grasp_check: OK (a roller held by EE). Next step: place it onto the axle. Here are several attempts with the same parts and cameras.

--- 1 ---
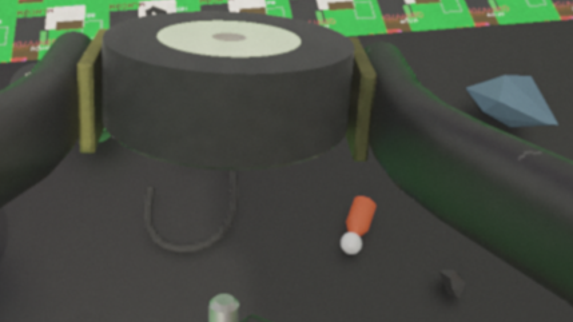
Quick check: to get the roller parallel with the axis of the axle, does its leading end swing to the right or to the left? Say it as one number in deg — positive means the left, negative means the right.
0

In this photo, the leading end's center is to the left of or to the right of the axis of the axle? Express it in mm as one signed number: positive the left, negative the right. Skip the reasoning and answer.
+0.9

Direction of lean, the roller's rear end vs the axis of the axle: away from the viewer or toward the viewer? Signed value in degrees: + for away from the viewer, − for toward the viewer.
-1

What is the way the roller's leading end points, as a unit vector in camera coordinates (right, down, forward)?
[-0.05, 0.98, 0.22]

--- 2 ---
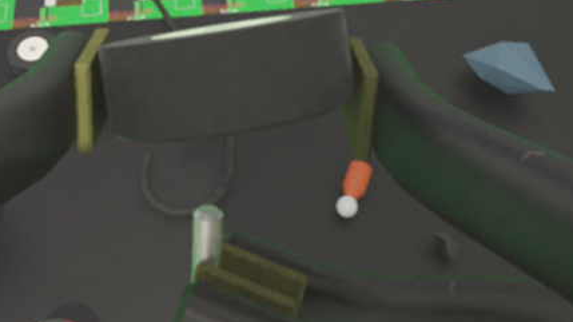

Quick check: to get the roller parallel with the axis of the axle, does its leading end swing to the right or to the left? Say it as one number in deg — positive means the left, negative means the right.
+11

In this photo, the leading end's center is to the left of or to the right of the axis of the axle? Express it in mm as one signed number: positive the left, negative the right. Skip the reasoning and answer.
-3.7

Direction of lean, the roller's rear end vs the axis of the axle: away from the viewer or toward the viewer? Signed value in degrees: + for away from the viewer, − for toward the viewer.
+12

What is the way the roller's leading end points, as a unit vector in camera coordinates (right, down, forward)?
[0.15, 0.99, 0.03]

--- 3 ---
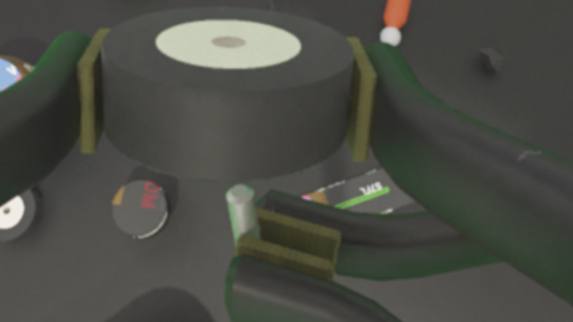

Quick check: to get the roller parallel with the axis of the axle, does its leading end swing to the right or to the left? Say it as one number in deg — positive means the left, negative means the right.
-11

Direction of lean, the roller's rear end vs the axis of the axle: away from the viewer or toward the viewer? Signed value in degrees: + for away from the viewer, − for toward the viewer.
+10

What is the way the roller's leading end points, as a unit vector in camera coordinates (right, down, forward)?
[-0.04, 0.95, 0.30]

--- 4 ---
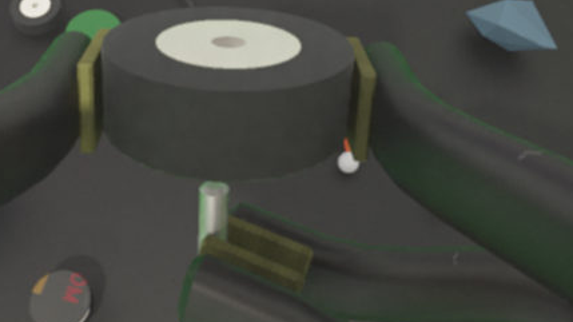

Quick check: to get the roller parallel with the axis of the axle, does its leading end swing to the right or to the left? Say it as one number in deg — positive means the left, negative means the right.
0

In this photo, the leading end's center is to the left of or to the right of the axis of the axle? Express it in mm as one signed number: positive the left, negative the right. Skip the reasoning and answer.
-1.5

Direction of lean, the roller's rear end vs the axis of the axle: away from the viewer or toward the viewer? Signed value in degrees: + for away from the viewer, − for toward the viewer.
0

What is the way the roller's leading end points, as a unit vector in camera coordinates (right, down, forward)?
[-0.04, 0.95, 0.30]

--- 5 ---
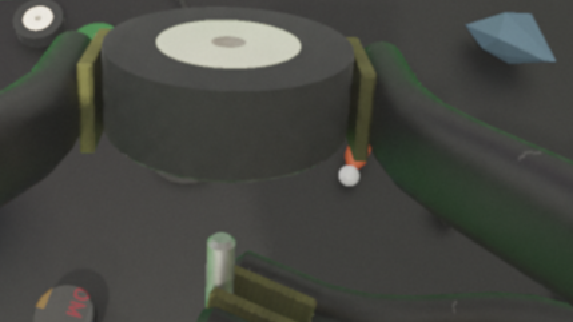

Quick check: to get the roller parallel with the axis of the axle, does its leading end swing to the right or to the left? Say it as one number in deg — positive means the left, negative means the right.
0

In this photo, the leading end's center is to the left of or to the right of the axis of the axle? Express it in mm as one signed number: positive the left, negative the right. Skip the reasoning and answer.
0.0

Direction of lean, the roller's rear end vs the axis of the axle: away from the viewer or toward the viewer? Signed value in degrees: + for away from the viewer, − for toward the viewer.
0

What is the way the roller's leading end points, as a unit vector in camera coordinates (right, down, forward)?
[-0.04, 0.95, 0.30]

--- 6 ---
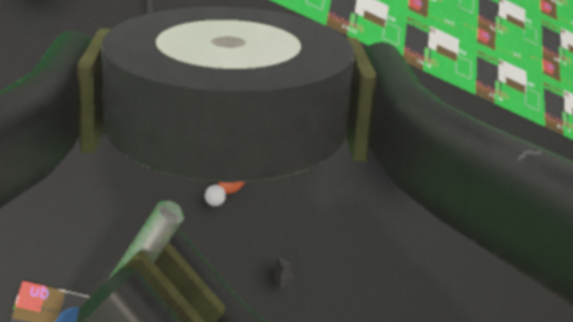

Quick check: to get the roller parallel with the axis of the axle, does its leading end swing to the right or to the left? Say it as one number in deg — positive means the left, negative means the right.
+29

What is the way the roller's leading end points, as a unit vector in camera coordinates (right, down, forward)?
[-0.04, 0.95, 0.30]

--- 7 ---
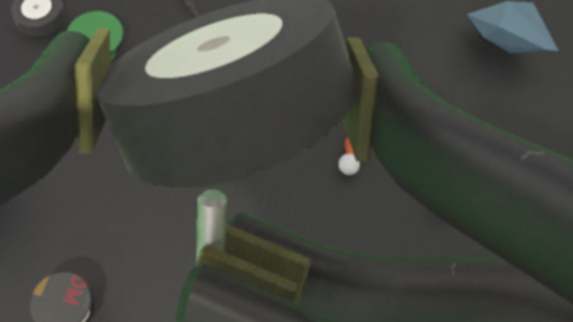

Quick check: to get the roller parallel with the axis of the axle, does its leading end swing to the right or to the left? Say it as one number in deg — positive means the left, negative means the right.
+21

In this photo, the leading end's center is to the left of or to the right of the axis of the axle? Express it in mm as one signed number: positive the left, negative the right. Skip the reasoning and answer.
-4.3

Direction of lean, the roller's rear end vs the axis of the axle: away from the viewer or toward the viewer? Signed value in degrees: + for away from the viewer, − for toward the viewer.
+1

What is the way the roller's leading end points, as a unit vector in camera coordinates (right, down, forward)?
[0.32, 0.91, 0.27]

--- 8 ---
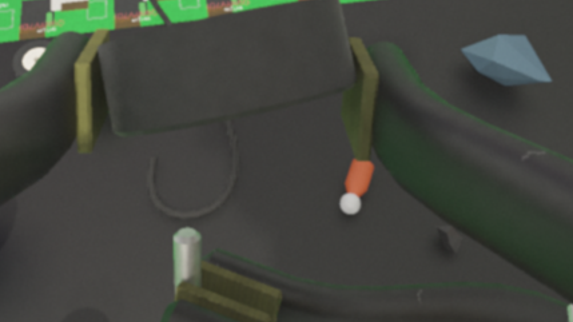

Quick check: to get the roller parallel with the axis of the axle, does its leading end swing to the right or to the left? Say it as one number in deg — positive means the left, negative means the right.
+11

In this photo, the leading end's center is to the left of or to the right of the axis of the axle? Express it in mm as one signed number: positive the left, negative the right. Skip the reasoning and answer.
-8.6

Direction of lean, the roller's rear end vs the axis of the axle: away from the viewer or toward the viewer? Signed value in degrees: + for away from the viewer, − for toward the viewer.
+18

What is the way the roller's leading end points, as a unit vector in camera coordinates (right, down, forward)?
[0.20, 0.98, -0.06]
